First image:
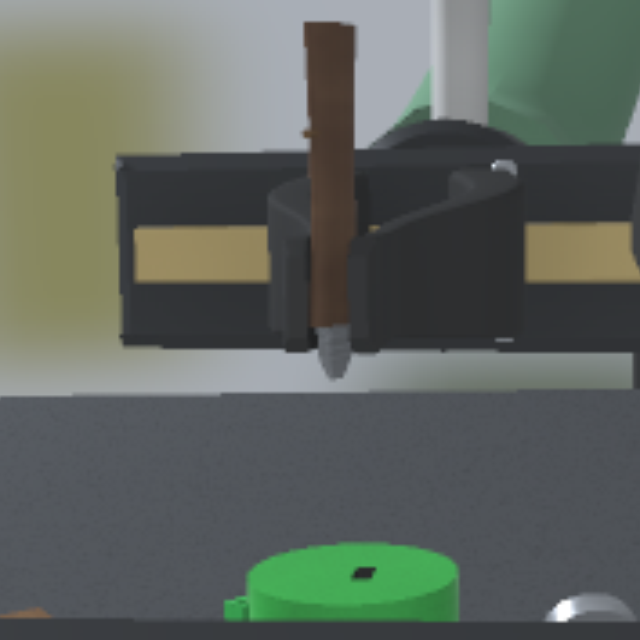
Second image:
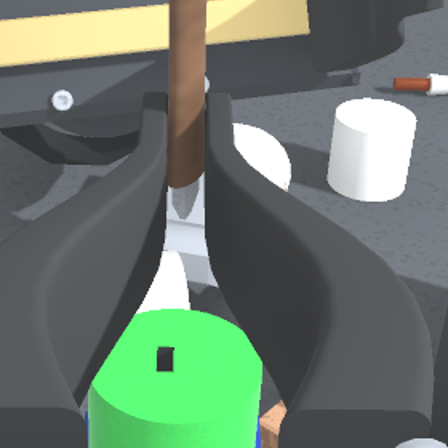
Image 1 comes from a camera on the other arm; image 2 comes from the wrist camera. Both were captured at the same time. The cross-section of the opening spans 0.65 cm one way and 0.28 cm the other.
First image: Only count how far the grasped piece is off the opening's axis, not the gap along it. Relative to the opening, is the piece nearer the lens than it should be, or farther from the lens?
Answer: Nearer
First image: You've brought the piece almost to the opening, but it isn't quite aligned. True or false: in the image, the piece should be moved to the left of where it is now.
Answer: False
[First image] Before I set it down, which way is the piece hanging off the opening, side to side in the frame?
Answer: Left
